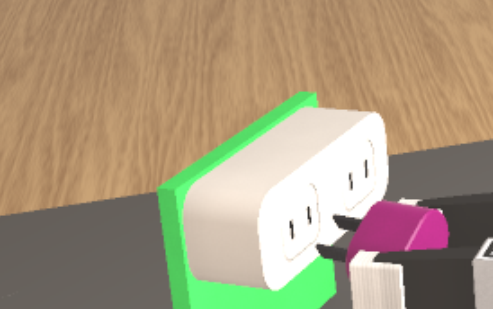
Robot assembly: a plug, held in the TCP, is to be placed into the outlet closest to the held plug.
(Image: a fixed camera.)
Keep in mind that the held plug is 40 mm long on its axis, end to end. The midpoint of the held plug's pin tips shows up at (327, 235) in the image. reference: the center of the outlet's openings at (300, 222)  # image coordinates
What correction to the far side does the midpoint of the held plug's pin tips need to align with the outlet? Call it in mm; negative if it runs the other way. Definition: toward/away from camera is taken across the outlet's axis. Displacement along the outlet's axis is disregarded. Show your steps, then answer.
Tip at (327, 235), outlet at (300, 222)
Gap along the axis ≈ 12.5 mm
Pushed straight in, it lands at (294, 232)
Its miss has a component of 4.7 px to the near side
Scale that way ≈ 1.37 px/mm
Offset = 4.7 / 1.37 = 3.4 mm
Answer: 3.4
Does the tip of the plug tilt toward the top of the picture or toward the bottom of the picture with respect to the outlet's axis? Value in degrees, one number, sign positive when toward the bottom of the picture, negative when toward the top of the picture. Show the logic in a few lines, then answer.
Tip at (327, 235)
30 mm back along its center line: (400, 249)
If it were straight, that would be at (407, 244)
The difference has a component of 5.4 px toward the bottom of the picture
At about 3.02 px/mm, that's 5.4 / 3.02 = 1.8 mm
Its tail end leans asin(1.8 / 30) = 3° that way, so its tip points toward the top of the picture
Answer: -3
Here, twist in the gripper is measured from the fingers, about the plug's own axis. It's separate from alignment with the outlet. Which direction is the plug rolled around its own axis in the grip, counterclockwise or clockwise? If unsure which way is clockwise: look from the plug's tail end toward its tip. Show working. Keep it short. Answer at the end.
Across its tip, its midline runs from (317, 252) to (336, 219)
Square in the fingers, that would run from (314, 243) to (339, 228)
So it's rolled about 30° counterclockwise
Answer: counterclockwise
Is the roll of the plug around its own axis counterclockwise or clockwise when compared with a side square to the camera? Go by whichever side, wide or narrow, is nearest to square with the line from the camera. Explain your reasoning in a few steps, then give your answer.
Across its tip, its midline runs from (317, 252) to (336, 219)
Square to the camera, that would run from (323, 256) to (331, 215)
So it's rolled about 32° clockwise
Answer: clockwise
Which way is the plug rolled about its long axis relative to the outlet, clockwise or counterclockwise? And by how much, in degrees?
counterclockwise, 30 degrees
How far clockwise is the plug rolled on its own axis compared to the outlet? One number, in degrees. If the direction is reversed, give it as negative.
-30
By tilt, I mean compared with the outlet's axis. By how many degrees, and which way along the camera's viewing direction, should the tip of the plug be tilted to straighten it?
8° toward the camera
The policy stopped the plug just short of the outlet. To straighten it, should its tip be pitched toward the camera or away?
Its tip should be pitched toward the camera.
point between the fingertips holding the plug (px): (377, 253)
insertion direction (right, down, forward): [-0.91, -0.08, 0.40]
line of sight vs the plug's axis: 55 degrees
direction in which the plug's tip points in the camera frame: [-0.84, -0.12, 0.53]
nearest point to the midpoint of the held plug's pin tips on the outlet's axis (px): (332, 226)
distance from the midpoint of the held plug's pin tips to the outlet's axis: 4.9 mm
